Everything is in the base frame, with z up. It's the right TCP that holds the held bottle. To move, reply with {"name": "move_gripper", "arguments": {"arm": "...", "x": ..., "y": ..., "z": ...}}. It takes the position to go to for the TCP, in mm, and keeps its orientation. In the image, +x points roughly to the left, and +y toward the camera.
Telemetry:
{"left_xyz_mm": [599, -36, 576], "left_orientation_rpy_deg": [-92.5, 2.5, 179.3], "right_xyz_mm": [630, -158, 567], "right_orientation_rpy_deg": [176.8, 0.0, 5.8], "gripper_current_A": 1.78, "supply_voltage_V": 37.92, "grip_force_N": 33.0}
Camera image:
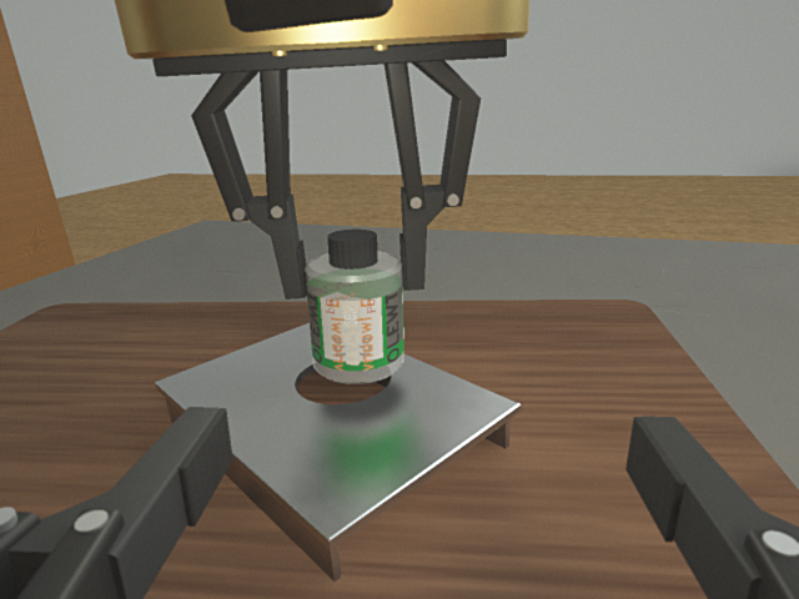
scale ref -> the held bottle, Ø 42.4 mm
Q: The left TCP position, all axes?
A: [599, -36, 576]
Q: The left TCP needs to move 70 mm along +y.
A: {"name": "move_gripper", "arguments": {"arm": "left", "x": 599, "y": 34, "z": 576}}
